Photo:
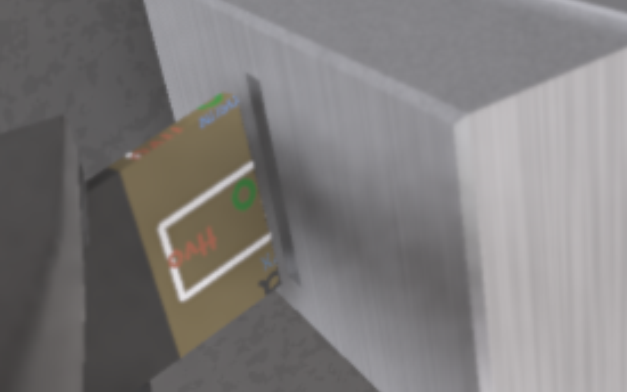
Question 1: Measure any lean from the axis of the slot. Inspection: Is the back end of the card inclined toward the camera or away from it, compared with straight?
The back end is inclined 15.6° toward the camera.

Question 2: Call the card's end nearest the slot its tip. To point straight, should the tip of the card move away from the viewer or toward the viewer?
toward

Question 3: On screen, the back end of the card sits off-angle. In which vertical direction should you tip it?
Up

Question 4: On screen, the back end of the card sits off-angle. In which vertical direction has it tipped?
Down

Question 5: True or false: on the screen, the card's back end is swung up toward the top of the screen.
False
